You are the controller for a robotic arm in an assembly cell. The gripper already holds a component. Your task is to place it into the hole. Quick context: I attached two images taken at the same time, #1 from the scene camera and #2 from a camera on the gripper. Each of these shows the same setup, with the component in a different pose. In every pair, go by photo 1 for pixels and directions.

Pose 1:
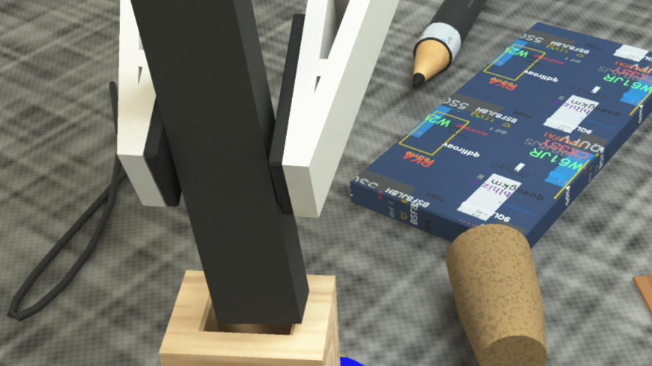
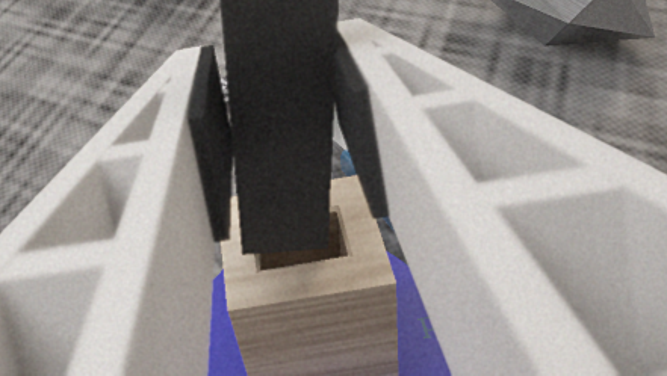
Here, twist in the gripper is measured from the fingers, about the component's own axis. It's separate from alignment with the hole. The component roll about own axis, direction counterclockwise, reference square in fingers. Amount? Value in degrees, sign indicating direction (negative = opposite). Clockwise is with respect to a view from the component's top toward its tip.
0

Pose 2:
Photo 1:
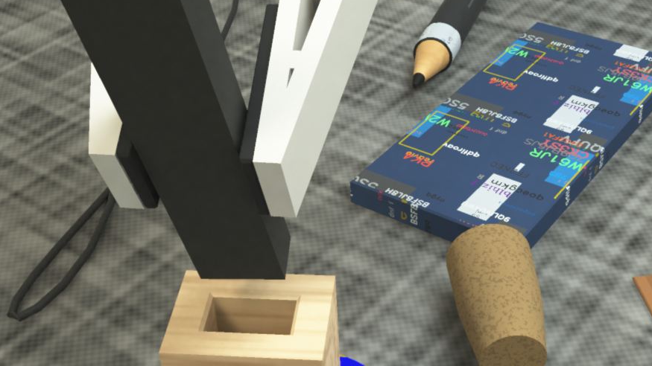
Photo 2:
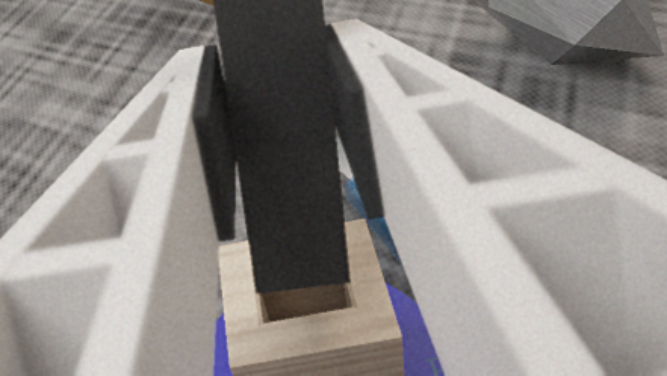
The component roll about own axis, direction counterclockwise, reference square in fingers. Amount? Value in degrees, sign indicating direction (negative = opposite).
+2

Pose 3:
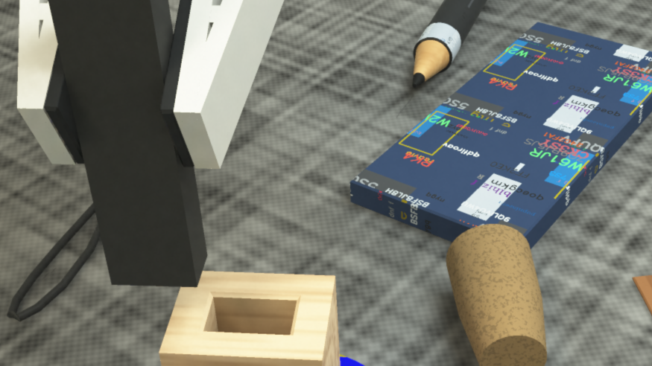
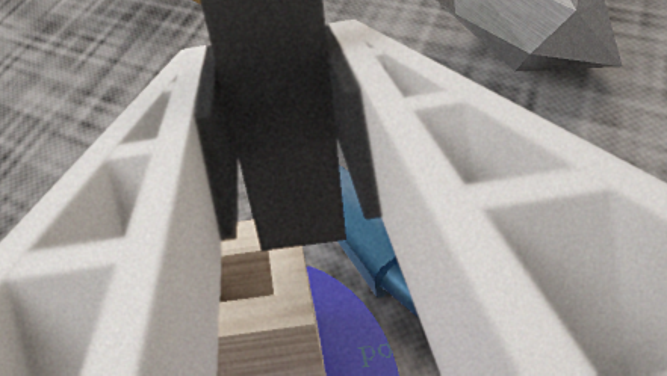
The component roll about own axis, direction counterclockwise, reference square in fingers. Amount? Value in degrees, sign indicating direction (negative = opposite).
0

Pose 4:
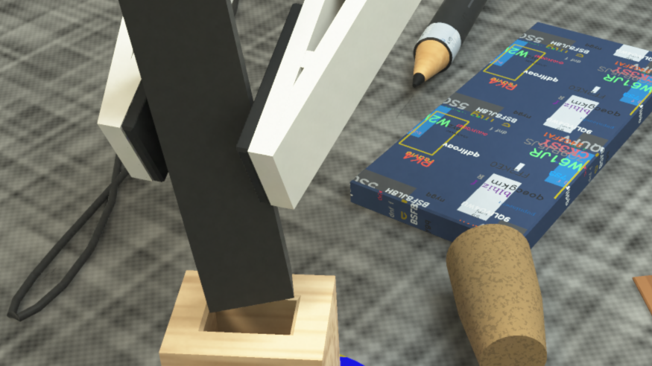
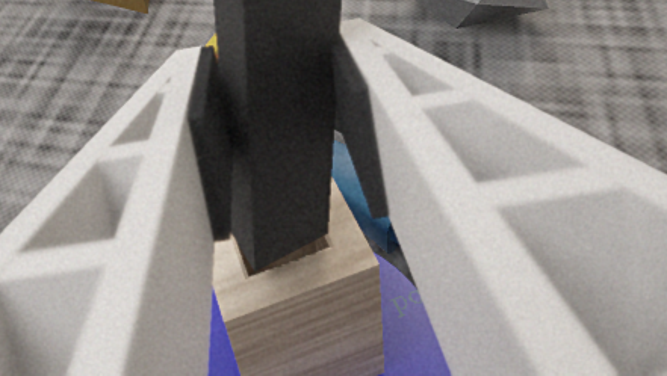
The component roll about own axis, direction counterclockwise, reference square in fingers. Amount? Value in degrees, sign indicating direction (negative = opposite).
+25

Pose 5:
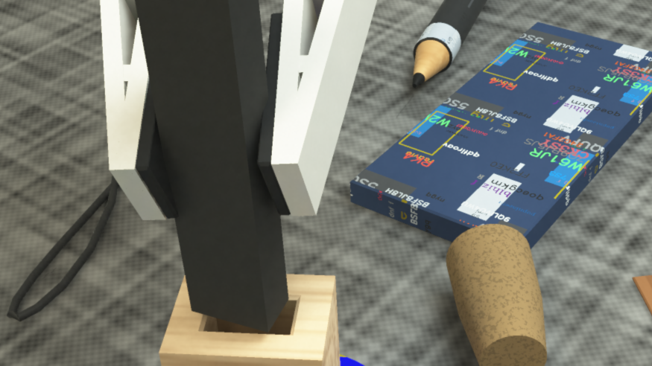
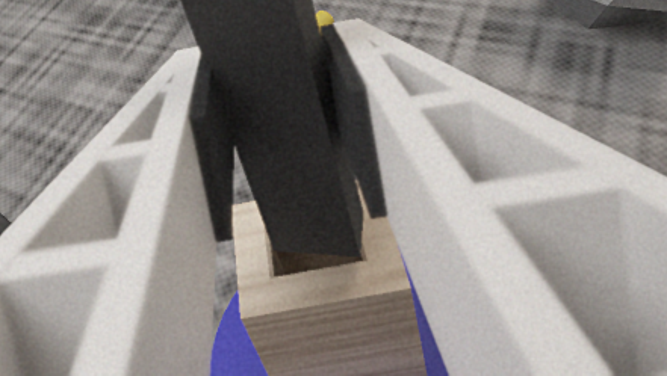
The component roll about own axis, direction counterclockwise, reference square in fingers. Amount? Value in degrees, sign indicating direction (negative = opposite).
-17
